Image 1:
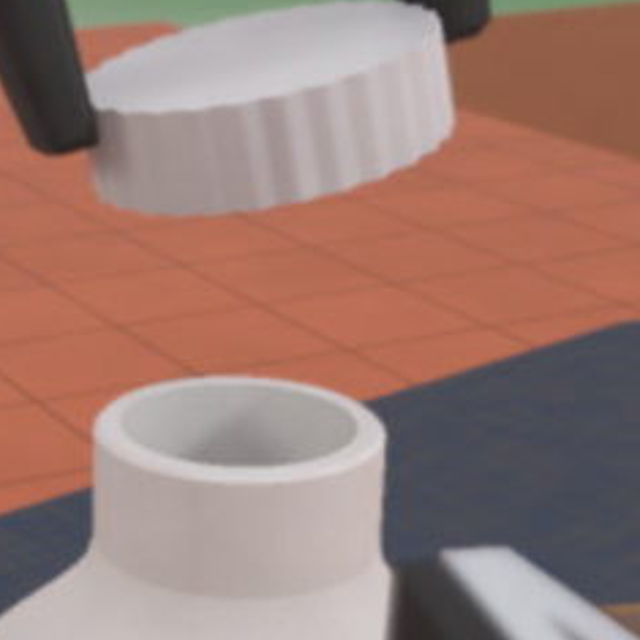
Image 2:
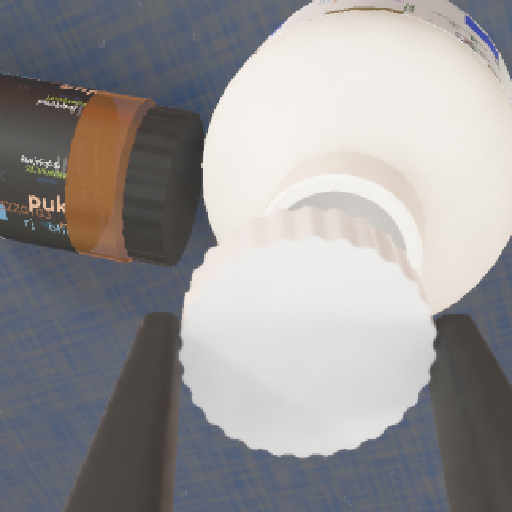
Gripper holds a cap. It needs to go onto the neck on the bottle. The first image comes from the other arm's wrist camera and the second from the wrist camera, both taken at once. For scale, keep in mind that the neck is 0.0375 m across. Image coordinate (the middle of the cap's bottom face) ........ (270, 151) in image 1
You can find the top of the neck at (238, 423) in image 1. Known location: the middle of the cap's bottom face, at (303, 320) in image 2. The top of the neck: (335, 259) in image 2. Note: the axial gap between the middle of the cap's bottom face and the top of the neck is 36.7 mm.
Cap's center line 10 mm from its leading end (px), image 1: (256, 73)
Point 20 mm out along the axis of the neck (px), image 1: (242, 275)
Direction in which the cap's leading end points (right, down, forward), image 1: [0.23, 0.91, 0.35]
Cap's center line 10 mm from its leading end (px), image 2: (306, 349)
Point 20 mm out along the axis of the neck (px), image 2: (323, 300)
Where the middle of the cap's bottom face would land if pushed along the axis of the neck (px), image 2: (329, 241)
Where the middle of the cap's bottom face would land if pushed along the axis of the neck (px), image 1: (261, 432)
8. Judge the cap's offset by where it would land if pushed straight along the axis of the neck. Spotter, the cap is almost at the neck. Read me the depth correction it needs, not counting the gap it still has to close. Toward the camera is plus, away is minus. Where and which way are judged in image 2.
-3.6 mm
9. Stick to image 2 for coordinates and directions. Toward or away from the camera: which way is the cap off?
Toward the camera
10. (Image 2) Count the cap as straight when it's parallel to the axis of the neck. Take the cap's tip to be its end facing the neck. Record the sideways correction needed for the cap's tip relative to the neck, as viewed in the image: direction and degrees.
Right, 11.8°
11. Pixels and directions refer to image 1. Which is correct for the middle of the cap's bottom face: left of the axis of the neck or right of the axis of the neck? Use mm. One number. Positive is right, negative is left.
3.1
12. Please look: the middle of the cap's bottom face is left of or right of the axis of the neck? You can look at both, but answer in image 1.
Right
